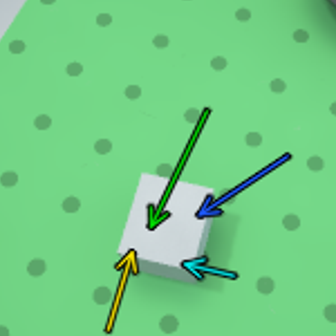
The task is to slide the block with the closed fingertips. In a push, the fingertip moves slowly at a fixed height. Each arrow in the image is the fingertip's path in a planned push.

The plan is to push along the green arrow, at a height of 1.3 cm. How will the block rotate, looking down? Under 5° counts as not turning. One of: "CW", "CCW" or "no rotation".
CCW

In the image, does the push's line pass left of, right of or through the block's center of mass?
Left of it

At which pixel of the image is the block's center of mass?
(169, 229)

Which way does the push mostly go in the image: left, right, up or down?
down

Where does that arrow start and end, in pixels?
From (207, 110) to (151, 226)
